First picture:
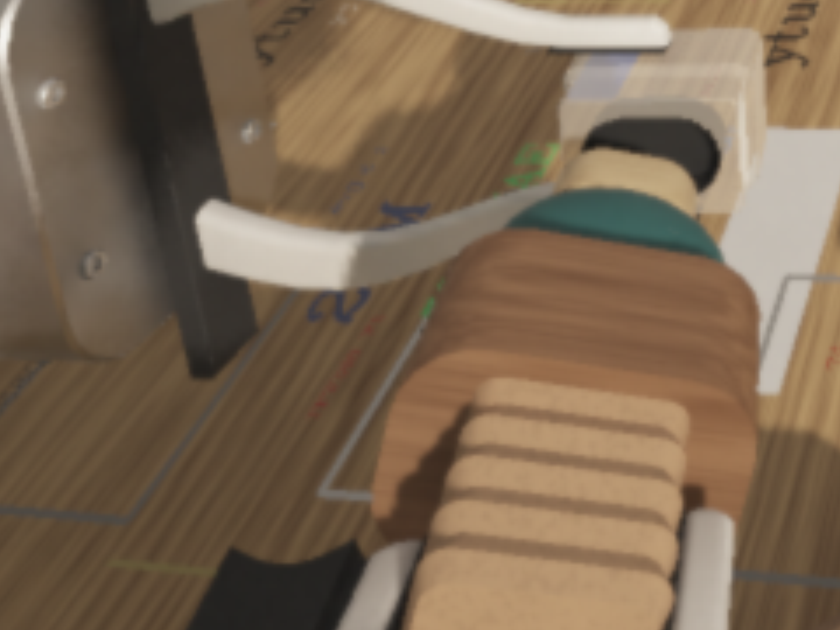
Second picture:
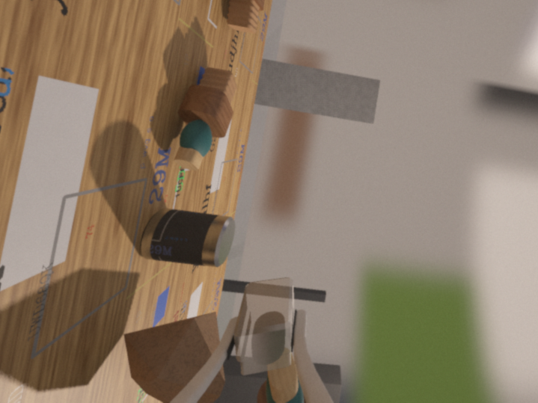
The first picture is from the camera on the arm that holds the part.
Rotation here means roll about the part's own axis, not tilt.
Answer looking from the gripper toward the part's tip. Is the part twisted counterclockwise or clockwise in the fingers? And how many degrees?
clockwise, 16.0 deg
